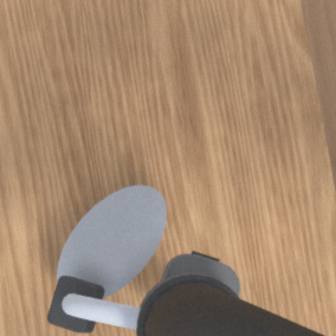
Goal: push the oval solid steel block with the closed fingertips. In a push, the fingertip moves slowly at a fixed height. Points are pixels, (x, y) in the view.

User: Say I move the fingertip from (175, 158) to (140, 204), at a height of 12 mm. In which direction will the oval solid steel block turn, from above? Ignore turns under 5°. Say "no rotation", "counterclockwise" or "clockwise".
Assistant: no rotation
